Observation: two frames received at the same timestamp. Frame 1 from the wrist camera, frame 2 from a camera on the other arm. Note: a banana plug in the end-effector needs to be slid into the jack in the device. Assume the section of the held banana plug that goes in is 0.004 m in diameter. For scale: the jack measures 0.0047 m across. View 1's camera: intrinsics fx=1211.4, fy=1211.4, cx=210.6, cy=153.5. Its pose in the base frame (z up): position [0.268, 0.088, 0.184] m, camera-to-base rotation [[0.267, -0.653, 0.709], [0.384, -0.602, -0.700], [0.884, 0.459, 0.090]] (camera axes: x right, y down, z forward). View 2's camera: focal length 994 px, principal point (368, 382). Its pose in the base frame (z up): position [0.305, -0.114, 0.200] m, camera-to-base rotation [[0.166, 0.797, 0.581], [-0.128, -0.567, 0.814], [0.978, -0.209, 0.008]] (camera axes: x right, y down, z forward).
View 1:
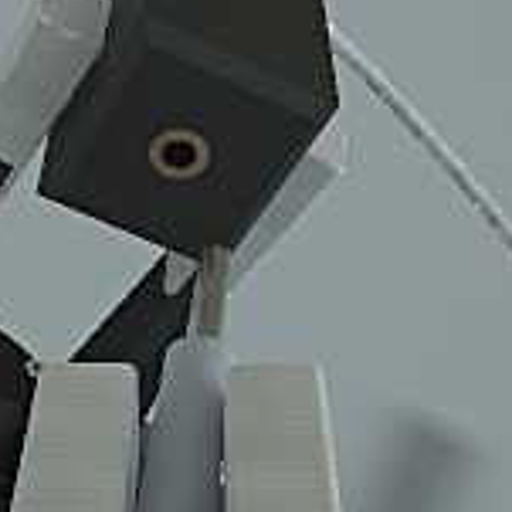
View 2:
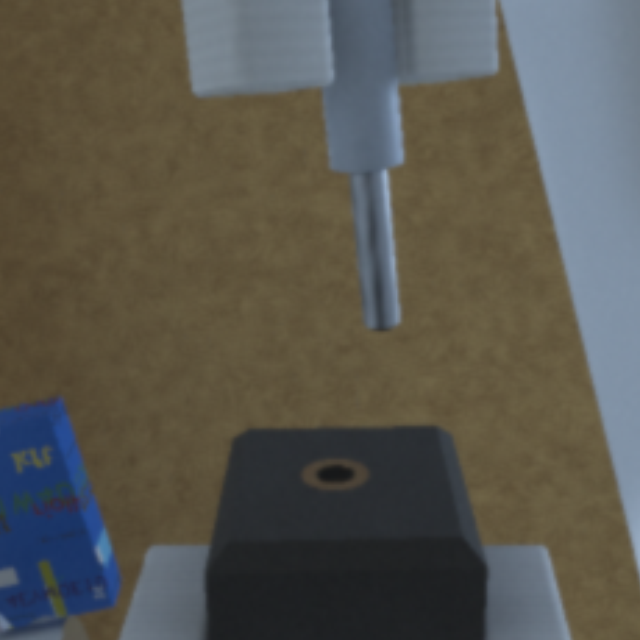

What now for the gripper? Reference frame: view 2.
Tilt the banana plug's tail end 5° right and 2° farther from the camera, pivoting on its tip. Move the banana plug 5.5 mm left. Then push it straight in.
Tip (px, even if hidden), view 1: (216, 255)
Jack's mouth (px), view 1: (179, 154)
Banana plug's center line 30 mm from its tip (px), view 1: (187, 445)
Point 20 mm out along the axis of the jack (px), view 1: (174, 252)
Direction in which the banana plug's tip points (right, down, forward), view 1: [0.10, -0.57, 0.82]
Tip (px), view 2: (382, 326)
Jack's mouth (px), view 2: (335, 474)
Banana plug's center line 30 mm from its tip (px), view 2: (355, 41)
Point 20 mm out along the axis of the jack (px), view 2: (332, 310)
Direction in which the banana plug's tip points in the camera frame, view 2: [0.09, 0.91, 0.41]
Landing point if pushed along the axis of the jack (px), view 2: (382, 472)
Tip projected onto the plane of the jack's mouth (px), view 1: (216, 169)
